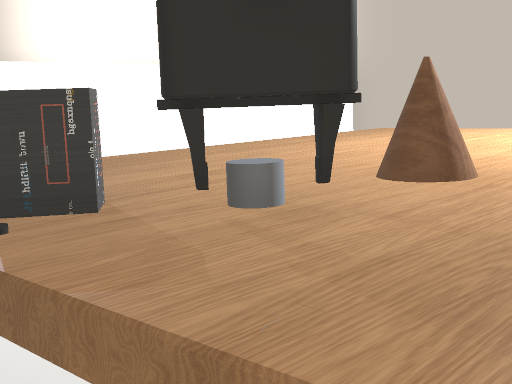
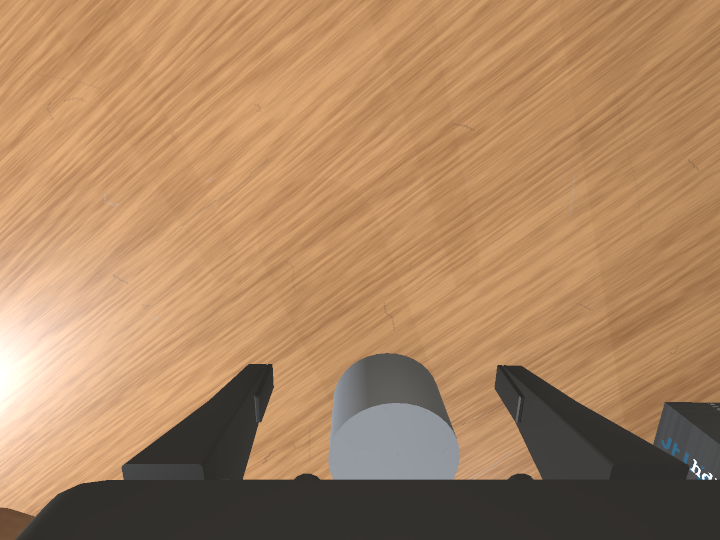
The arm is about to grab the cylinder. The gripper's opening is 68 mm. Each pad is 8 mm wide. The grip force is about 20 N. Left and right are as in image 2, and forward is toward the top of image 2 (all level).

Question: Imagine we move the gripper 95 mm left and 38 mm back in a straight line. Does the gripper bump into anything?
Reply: Yes.
